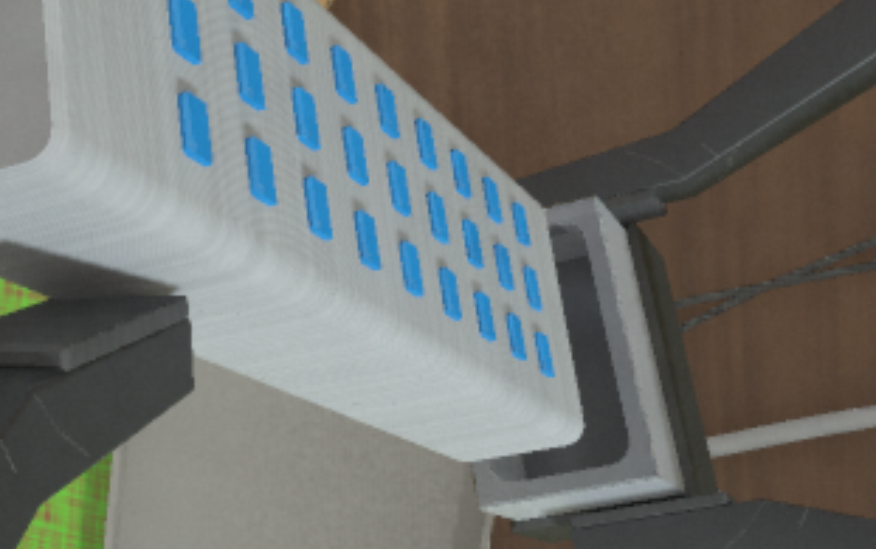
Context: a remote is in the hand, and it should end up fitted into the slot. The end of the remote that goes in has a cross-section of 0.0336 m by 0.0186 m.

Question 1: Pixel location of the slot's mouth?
(537, 350)
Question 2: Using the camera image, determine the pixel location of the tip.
(497, 329)
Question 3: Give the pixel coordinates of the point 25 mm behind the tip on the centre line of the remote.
(437, 291)
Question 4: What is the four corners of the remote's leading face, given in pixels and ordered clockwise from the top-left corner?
(420, 230), (538, 203), (581, 437), (455, 459)
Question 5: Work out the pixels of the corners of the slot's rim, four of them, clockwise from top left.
(447, 248), (580, 217), (634, 461), (493, 485)
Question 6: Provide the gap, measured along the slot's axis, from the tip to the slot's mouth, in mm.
13 mm
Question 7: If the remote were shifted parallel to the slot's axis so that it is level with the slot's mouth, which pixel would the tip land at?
(520, 345)
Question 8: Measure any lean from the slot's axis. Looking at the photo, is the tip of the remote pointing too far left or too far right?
It's pointing too far right.
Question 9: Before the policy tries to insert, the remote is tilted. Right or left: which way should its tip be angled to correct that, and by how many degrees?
Left, 3 degrees
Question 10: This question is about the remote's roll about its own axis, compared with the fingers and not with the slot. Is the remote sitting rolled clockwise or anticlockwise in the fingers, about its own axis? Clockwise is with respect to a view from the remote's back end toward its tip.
Anticlockwise
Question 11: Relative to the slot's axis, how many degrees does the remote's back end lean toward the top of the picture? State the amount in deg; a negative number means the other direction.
2
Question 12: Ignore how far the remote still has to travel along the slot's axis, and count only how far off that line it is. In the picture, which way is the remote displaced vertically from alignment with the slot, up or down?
Up
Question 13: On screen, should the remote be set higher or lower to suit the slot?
lower
